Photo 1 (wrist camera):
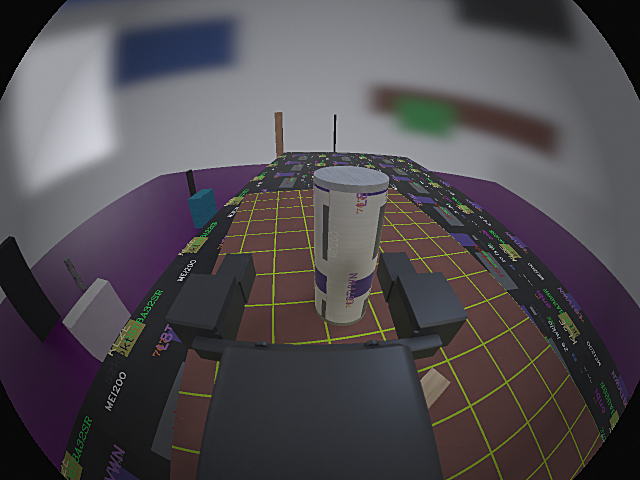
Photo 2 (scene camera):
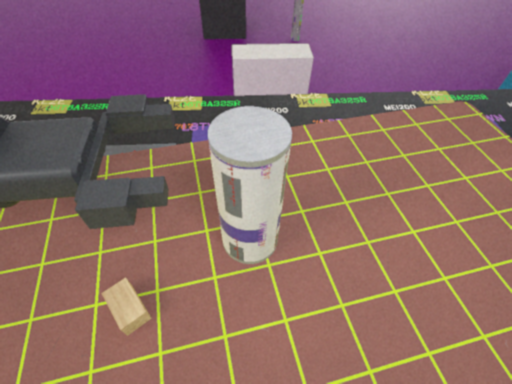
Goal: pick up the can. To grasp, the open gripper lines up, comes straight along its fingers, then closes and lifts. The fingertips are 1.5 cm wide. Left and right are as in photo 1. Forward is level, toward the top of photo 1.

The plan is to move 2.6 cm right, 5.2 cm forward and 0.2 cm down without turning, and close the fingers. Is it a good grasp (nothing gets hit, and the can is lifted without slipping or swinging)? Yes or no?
Yes

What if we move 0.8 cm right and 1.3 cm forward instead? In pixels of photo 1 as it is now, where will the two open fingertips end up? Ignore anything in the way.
(272, 250) and (386, 249)

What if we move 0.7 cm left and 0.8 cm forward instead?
(246, 255) and (363, 255)

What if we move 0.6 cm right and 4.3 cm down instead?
(274, 314) and (375, 312)

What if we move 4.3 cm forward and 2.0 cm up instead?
(266, 200) and (367, 199)

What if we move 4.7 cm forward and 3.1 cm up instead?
(266, 182) and (367, 182)

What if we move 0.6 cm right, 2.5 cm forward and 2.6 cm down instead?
(276, 271) and (372, 270)

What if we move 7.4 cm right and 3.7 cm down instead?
(379, 309) and (461, 299)

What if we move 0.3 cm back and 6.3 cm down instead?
(270, 334) and (363, 333)
